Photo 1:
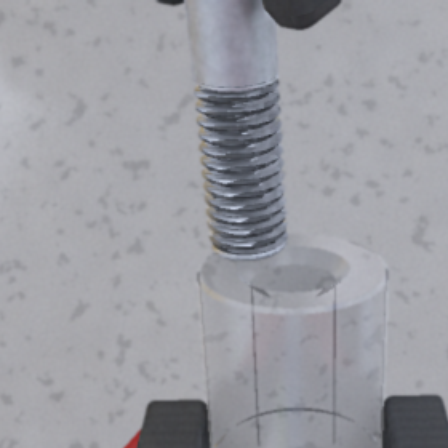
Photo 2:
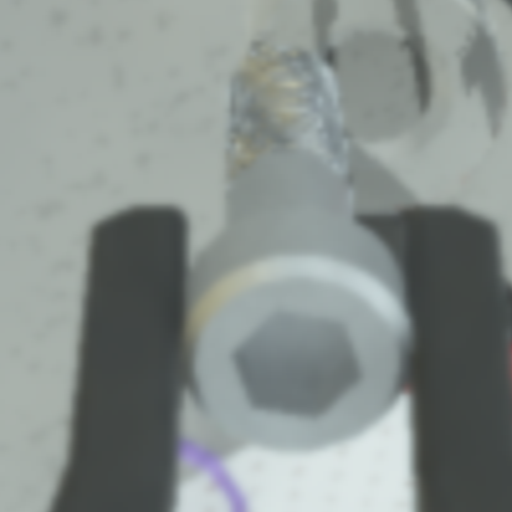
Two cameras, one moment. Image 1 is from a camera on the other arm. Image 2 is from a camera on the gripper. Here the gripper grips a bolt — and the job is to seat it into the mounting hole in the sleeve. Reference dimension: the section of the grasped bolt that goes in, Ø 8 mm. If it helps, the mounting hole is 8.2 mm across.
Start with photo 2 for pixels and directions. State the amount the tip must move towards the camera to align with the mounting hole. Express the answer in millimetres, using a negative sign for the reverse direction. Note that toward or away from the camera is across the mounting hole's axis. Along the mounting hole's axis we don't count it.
0
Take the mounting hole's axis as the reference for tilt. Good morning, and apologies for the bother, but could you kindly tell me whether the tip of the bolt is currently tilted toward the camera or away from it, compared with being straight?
Toward
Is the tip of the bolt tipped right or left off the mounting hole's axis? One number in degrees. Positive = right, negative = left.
-1
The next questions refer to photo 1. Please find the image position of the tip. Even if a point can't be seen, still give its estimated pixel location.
x=249, y=244
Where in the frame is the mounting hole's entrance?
x=293, y=268
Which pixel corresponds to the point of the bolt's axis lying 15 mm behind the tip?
x=237, y=93
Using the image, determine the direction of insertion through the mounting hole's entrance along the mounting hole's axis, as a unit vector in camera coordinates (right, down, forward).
[0.00, 0.85, 0.52]
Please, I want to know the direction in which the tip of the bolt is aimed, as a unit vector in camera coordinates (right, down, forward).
[0.02, 0.82, 0.58]
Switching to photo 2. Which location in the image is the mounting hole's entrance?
x=374, y=94
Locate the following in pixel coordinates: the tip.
x=282, y=96
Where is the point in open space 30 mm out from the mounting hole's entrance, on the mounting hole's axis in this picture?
x=396, y=287
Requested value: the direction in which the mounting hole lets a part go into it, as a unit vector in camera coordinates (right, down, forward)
[0.00, -0.41, 0.91]
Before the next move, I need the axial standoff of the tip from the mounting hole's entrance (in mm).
1
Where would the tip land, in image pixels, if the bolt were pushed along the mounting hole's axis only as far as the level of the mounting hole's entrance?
x=282, y=93
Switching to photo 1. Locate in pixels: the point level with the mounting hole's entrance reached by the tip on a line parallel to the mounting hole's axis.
x=249, y=249
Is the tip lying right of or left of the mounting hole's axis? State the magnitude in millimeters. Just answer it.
4 mm left
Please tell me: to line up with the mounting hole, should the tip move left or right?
right
